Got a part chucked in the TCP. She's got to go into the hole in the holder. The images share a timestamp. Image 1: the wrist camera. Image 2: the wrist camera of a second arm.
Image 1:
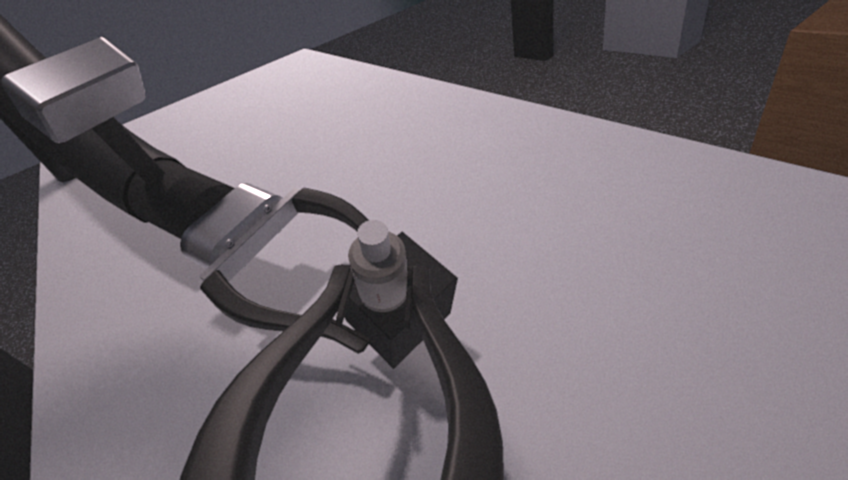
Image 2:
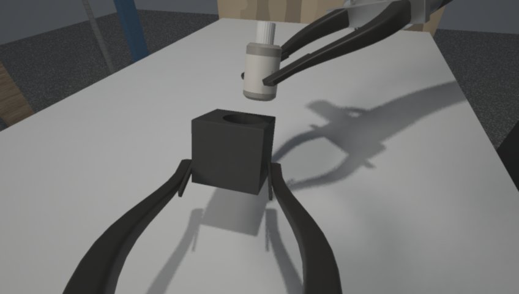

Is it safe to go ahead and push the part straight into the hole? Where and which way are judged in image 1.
No. Tilt the part's back end 2.5 degrees to the right, pivoting on its leading end. Move the part 2.2 mm to the right and 10.2 mm away from the viewer. Then push it straight in.

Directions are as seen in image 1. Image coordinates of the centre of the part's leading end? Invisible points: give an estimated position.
[384, 291]

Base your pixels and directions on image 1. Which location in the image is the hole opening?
[388, 285]

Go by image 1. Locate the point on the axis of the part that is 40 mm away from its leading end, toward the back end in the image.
[374, 241]

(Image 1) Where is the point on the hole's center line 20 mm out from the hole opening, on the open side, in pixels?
[386, 264]

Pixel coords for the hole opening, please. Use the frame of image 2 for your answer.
[243, 118]

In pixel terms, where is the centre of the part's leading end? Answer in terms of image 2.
[259, 98]

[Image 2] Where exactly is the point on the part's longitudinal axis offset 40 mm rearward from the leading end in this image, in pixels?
[265, 33]

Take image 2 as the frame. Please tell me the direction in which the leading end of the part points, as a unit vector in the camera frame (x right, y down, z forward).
[-0.10, 0.92, 0.37]

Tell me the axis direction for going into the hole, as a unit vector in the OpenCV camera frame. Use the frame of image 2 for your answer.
[-0.08, 0.94, 0.33]

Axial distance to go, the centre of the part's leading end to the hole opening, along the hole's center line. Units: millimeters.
14.1 mm

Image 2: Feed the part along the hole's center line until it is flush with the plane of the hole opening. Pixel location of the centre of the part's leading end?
[257, 118]

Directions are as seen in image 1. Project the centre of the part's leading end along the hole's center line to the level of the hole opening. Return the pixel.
[385, 304]
